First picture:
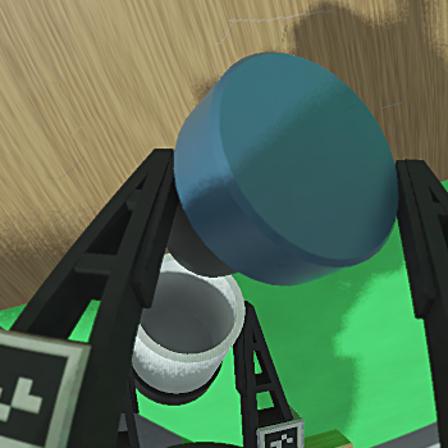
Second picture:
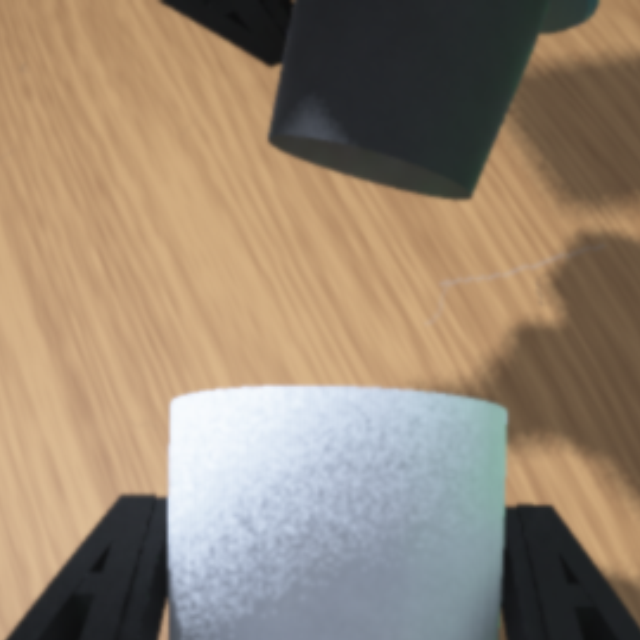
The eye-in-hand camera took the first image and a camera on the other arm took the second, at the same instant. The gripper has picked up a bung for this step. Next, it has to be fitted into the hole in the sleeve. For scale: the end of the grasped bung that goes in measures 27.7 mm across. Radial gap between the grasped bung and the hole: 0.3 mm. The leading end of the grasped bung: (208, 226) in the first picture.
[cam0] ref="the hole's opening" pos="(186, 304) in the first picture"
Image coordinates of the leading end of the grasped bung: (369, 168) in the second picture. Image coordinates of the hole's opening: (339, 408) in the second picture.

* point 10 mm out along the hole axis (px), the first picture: (190, 289)
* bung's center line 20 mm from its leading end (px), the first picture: (253, 194)
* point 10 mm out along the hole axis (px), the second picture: (341, 310)
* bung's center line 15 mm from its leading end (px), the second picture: (405, 49)
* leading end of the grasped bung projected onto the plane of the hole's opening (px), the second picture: (365, 416)
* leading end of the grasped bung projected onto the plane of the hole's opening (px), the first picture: (192, 280)
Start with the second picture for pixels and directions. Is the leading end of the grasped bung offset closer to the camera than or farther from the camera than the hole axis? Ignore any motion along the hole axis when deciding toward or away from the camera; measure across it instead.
farther
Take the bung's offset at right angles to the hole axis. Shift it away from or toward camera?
Toward
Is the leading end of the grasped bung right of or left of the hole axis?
right
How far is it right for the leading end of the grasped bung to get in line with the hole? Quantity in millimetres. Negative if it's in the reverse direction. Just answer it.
-2.7
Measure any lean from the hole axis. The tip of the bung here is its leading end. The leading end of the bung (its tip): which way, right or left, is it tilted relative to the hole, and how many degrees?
Left, 14.8°
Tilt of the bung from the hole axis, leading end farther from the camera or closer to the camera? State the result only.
farther
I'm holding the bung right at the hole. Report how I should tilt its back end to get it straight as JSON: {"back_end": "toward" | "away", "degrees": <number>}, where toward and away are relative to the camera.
{"back_end": "away", "degrees": 14.2}
